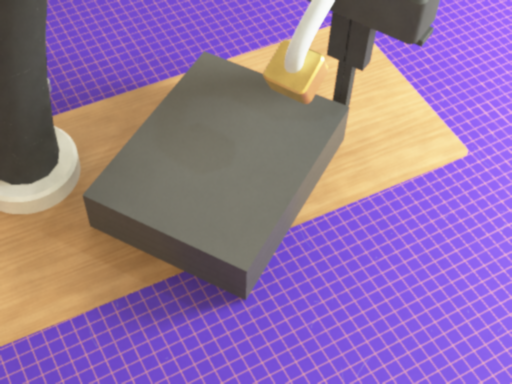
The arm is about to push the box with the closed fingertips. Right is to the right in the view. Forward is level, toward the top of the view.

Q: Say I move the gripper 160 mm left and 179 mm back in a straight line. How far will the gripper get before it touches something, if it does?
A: About 21 mm
